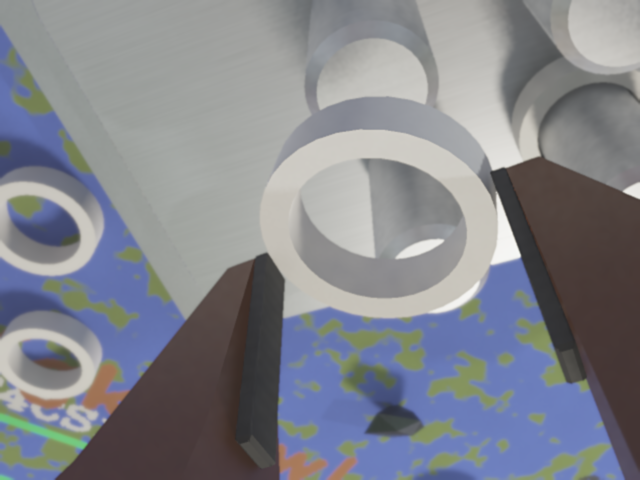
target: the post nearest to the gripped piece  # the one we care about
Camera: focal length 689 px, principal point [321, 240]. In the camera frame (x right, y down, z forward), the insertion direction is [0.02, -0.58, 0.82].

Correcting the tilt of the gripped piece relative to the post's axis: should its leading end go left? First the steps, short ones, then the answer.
Leading end at [382, 195]
10 mm back along its center line: [374, 242]
If it were straight, that would be at [386, 238]
The difference has a component of 12.6 px left
At about 8.14 px/mm, that's 12.6 / 8.14 = 1.5 mm
Its tail end leans asin(1.5 / 10) = 9° that way, so its leading end points right
So: yes

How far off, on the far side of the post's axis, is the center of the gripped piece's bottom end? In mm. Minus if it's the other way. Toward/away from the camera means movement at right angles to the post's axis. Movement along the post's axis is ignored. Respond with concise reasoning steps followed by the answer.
Leading end at [382, 195], post at [372, 92]
Gap along the axis ≈ 20.2 mm
Pushed straight on, it lands at [375, 128]
Its miss has a component of 35.8 px away from the camera
Scale that way ≈ 5.9 px/mm
Offset = 35.8 / 5.9 = 6.1 mm
So: 6.1

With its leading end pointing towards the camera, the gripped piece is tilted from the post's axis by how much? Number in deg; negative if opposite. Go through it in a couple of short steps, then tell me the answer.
If it were straight, the gripped piece would be seen about 32° from end-on
It's seen about 36° from end-on
Its tail end leans 36 - 32 = 4° away from the camera, so its leading end points towards the camera
So: 4

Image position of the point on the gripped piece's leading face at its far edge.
[391, 277]

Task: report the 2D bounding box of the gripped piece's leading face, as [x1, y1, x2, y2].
[273, 95, 496, 277]

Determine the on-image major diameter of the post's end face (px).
111 px

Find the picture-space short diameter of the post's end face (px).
103 px

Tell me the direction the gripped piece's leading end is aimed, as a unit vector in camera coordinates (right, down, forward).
[0.16, -0.63, 0.76]

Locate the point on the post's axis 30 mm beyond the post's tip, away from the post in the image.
[383, 195]
